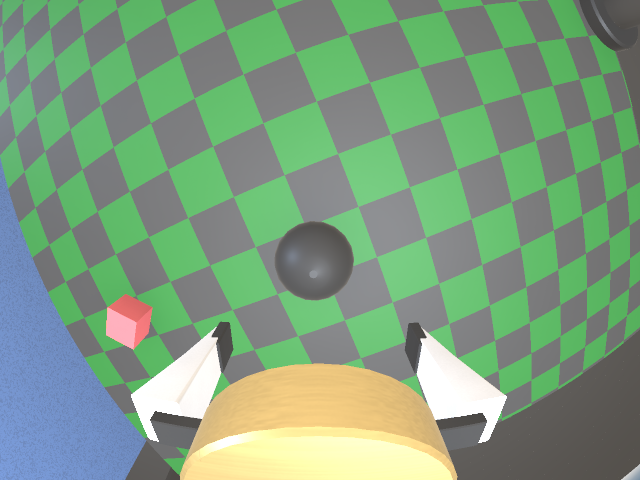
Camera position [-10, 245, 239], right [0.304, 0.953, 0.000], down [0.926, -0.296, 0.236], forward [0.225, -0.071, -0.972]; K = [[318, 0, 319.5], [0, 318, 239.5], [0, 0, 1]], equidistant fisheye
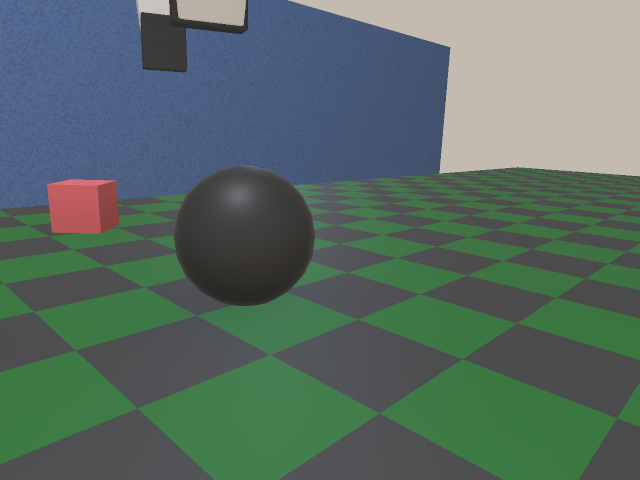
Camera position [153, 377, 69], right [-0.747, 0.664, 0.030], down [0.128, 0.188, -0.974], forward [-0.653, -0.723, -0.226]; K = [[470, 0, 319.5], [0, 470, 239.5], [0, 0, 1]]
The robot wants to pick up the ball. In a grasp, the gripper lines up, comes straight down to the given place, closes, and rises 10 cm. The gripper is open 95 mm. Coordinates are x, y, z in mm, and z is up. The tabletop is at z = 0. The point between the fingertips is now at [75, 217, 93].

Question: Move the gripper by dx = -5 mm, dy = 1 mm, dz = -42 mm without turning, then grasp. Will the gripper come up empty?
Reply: Yes.

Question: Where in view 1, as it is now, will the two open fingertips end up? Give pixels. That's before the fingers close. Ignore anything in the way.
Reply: [246, 297] and [391, 298]
